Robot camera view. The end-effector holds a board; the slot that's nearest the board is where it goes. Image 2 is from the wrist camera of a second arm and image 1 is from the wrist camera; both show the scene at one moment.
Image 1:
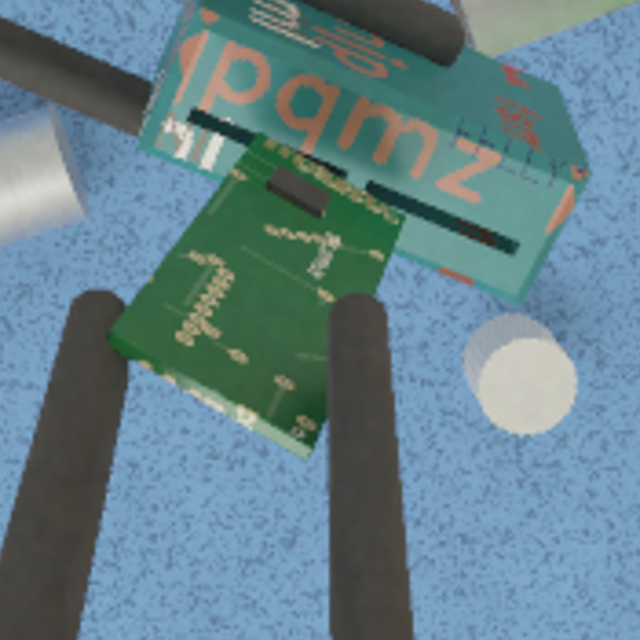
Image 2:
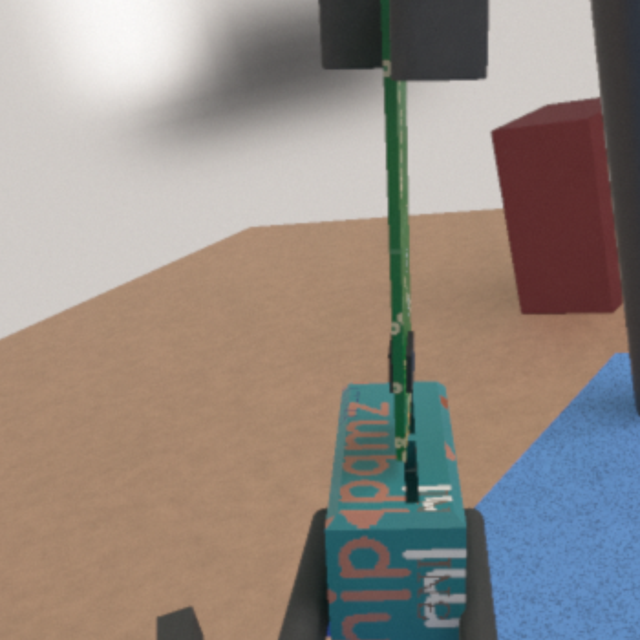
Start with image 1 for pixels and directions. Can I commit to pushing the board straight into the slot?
Not yet. Swing the board's rear end 10 deg right and 5 deg to the far side, pivoting on its tip. Roll it 4 deg counterclockwise, as seen from its rear end. Move the board 8 mm left and 2 mm to the near side. Then push it straight in.

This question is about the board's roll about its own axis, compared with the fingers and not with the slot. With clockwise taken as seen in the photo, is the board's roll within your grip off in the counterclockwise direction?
No

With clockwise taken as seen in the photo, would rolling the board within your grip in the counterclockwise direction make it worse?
No
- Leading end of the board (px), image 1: (330, 178)
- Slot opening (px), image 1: (268, 146)
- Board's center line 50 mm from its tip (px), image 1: (248, 325)
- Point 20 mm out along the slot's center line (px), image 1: (264, 209)
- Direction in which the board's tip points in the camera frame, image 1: [0.17, -0.27, 0.95]
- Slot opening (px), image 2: (411, 469)
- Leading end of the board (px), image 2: (404, 423)
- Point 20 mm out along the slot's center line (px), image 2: (410, 351)
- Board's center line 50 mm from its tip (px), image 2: (396, 116)
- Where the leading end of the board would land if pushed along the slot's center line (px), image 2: (404, 447)
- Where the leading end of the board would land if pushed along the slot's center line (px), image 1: (330, 165)

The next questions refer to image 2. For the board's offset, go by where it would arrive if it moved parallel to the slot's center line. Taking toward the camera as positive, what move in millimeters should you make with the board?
8 mm

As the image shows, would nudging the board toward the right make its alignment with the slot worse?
No
